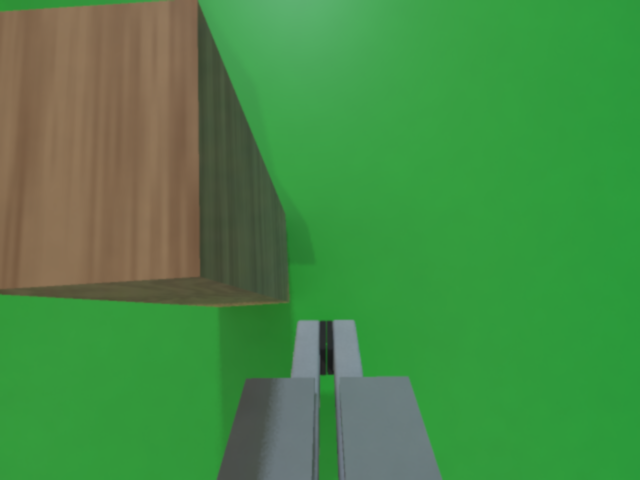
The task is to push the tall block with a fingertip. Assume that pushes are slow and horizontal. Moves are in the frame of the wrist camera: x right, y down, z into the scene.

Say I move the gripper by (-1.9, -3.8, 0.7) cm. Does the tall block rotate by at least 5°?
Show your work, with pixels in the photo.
The push goes from (326, 332) to (278, 231).
In the photo, it goes mostly up.
The center of mass is at (213, 230). Projected to the push's height, it's at (243, 252).
The push's line passes right of the center of mass.
Pushing up, right of the center of mass, turns it counterclockwise.
Answer: Yes.

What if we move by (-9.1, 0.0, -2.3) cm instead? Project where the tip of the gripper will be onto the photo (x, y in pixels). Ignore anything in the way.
(41, 349)

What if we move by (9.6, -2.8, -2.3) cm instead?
(627, 262)

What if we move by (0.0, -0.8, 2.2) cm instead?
(325, 301)

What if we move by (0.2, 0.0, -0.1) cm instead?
(332, 333)

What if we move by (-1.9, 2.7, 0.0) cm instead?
(276, 404)

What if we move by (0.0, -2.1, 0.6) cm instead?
(326, 276)
